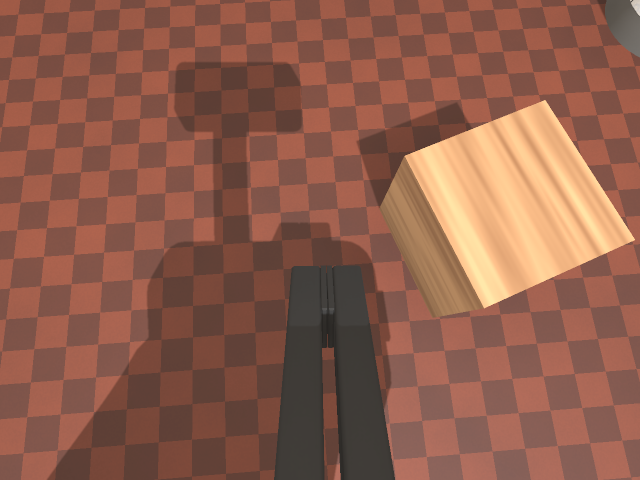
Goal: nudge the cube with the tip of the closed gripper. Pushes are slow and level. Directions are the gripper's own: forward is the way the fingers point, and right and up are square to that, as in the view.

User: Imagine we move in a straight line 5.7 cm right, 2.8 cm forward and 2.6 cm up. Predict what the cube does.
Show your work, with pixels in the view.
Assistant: The push goes from (326, 283) to (484, 176).
In the view, it goes mostly right.
The center of mass is at (482, 221). Projected to the push's height, it's at (497, 210).
The push's line passes above the center of mass.
Pushing right, above the center of mass, turns it clockwise.
Answer: It slides, and turns clockwise by about 25° (seen from above).
